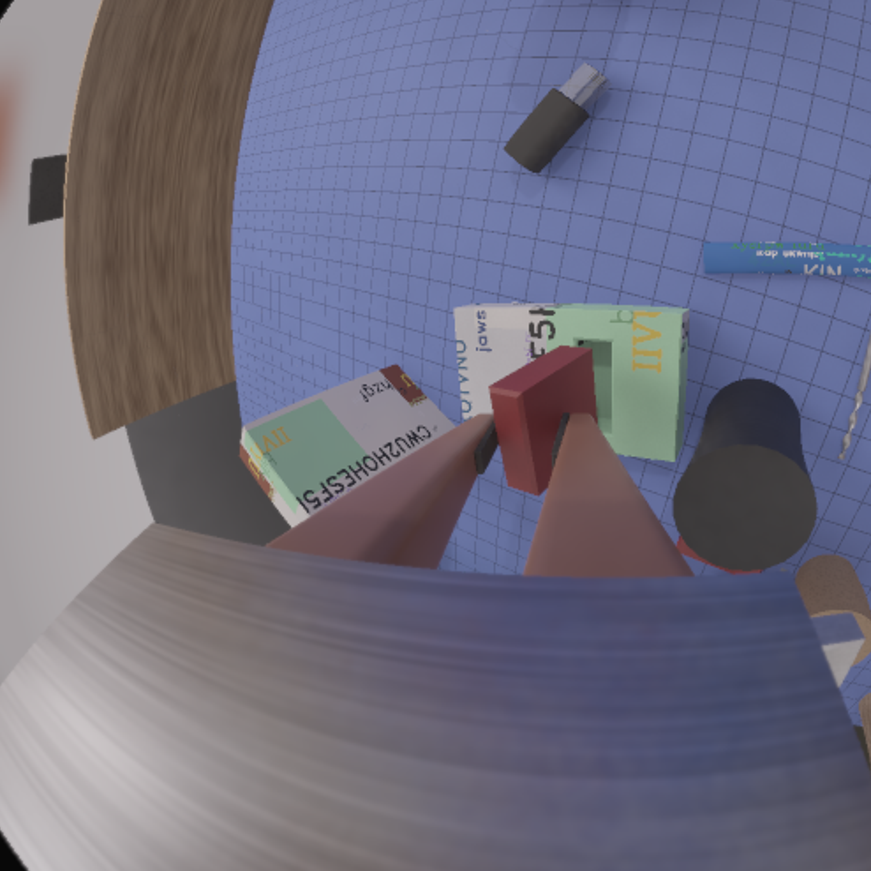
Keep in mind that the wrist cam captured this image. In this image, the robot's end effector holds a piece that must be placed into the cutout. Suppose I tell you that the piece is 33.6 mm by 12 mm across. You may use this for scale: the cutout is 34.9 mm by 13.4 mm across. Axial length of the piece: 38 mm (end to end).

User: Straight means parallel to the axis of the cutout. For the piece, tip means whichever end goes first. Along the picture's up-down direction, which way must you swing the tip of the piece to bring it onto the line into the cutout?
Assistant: Downward
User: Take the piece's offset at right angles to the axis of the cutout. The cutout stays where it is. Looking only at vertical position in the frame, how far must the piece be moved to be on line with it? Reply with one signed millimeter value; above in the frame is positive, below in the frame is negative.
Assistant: -1.9 mm
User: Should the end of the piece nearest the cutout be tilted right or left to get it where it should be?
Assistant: left
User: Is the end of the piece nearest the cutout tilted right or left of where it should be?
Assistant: right
